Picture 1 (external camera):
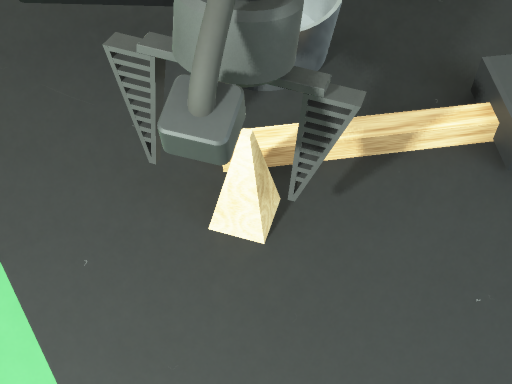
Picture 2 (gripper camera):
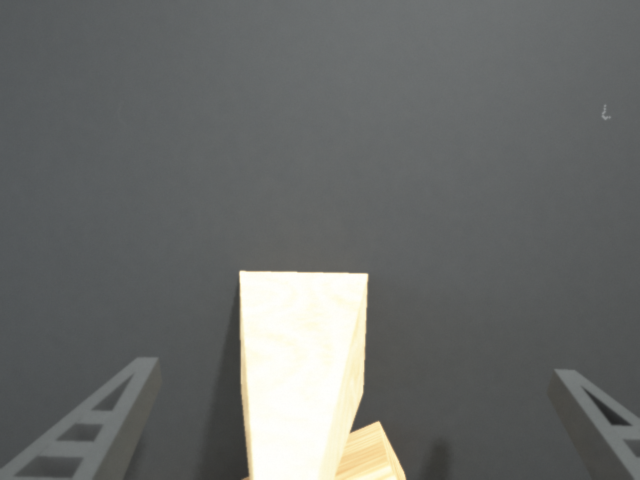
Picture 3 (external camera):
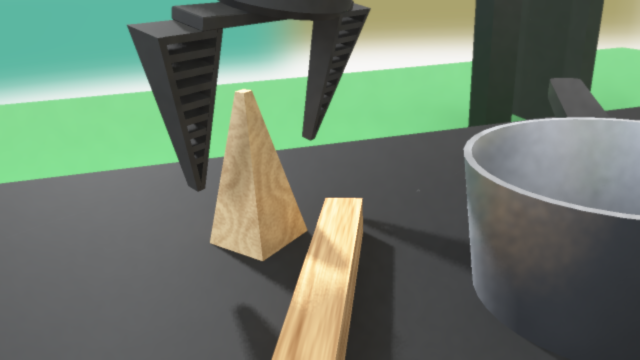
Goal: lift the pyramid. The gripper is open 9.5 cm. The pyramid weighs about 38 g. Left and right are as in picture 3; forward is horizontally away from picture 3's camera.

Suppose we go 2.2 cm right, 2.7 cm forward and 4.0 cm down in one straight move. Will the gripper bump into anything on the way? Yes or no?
Yes
